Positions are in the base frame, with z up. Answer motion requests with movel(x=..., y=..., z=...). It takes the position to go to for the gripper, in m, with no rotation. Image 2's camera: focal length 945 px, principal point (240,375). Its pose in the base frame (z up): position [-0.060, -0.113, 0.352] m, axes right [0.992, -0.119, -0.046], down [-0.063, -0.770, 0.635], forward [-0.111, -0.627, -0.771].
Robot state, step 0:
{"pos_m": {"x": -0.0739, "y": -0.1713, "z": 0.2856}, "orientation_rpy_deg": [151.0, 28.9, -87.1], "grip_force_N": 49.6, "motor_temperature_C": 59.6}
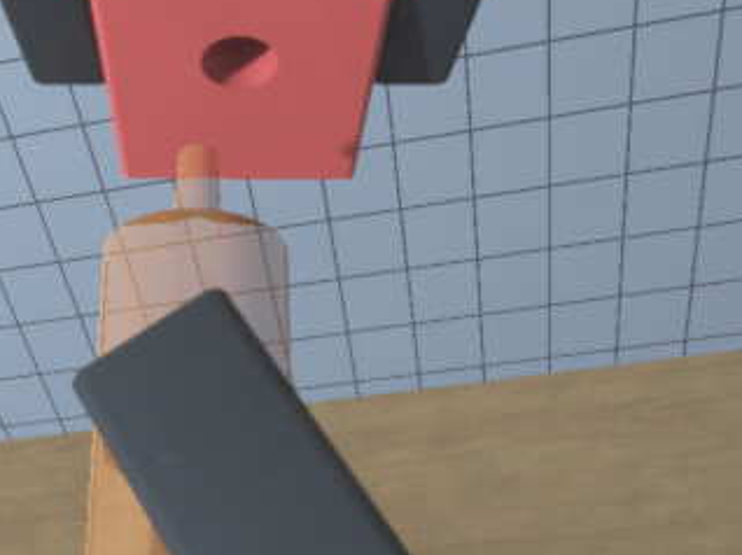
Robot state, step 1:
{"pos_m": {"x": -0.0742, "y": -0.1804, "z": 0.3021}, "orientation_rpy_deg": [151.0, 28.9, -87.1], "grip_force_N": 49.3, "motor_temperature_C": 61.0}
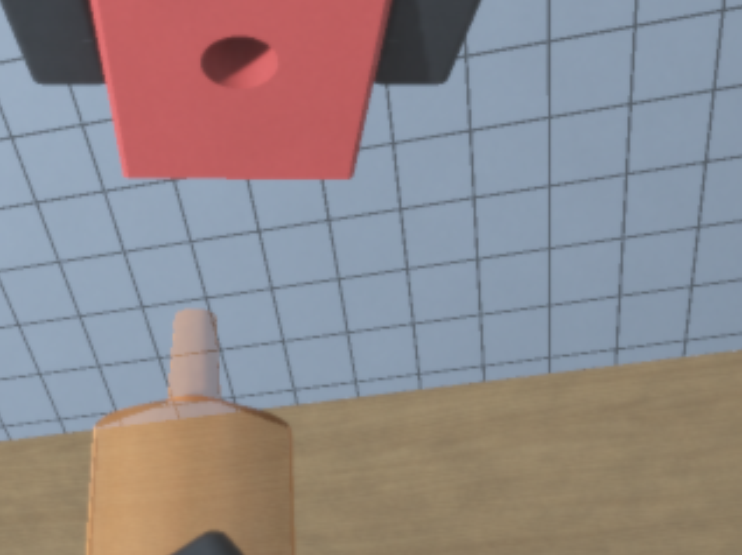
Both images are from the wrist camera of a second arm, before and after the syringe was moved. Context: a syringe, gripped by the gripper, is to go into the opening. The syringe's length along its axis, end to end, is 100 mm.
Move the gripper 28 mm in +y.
movel(x=-0.0742, y=-0.1524, z=0.3021)
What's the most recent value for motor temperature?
61.0 C
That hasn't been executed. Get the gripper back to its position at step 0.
movel(x=-0.0739, y=-0.1713, z=0.2856)
